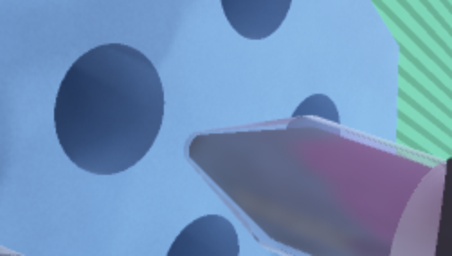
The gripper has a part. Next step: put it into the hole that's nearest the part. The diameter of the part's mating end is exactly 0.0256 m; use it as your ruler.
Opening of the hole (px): (113, 110)
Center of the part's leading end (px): (195, 147)
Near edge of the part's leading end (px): (184, 143)
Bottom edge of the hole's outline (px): (95, 174)
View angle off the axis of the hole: 43 degrees
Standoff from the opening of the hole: 23.4 mm
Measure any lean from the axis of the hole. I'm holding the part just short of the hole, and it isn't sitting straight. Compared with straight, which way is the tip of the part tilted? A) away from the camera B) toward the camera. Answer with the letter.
B
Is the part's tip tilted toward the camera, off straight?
Yes.
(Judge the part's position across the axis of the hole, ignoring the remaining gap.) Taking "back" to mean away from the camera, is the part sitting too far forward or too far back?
too far forward
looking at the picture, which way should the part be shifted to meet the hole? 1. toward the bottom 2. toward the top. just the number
2
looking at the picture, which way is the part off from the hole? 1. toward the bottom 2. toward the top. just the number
1
